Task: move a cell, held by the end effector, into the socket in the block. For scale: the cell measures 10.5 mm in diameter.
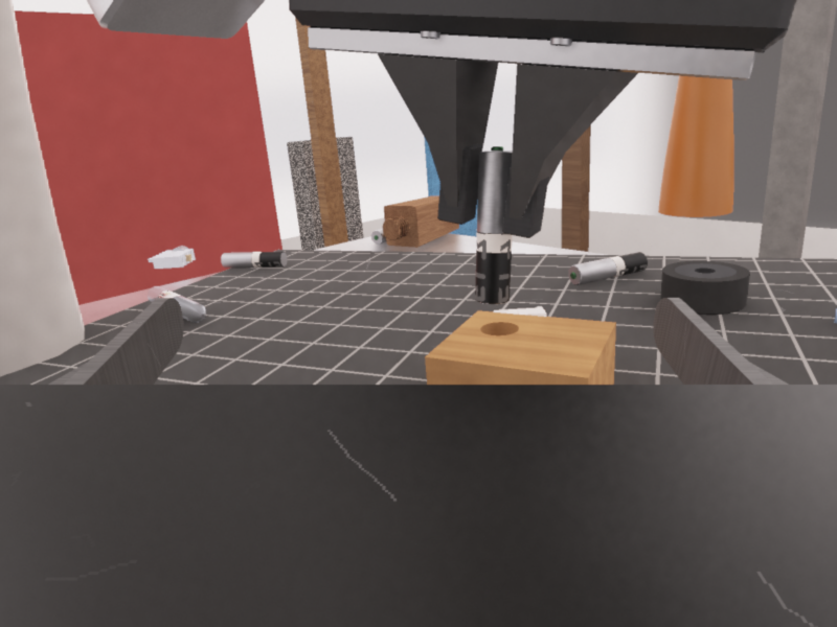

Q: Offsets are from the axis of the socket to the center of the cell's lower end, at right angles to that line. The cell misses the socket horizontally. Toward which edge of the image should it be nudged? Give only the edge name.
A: right
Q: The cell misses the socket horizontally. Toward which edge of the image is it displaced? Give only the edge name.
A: left
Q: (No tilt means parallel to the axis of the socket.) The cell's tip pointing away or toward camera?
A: toward
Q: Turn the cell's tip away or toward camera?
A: away
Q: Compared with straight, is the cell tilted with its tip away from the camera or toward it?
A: It's tilted with its tip toward the camera.
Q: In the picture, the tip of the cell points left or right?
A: left
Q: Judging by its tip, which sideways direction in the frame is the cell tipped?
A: Left
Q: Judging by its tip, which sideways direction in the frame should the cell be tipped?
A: Right
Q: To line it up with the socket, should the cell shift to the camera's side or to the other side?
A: the other side
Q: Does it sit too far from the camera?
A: No.
